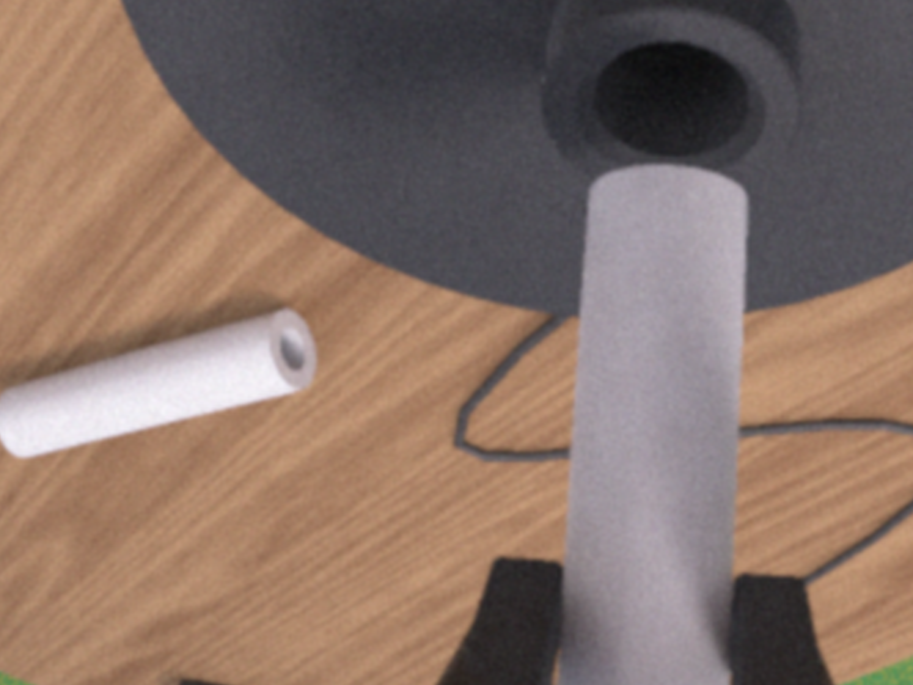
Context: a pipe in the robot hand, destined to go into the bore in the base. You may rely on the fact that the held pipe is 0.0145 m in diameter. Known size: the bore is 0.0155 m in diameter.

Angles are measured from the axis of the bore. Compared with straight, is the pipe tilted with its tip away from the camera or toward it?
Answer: It's tilted with its tip toward the camera.
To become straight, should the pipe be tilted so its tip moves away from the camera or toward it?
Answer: It should be tilted so its tip moves away from the camera.
